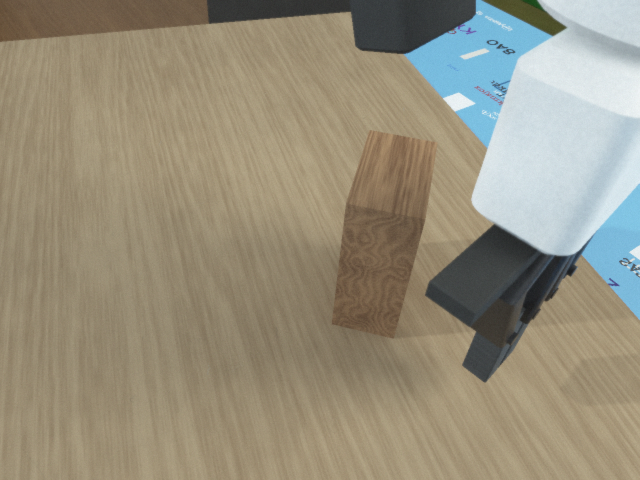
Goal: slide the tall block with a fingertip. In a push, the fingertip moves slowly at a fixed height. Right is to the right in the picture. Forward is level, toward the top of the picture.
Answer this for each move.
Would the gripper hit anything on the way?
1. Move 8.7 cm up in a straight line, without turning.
No.
